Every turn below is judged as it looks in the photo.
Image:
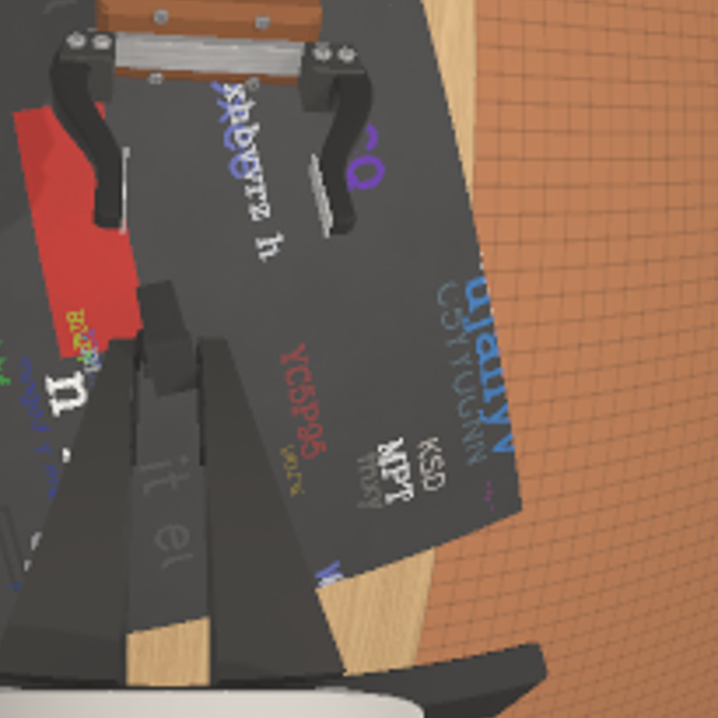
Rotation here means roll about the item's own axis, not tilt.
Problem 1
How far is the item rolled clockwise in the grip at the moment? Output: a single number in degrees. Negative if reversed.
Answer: -10.7
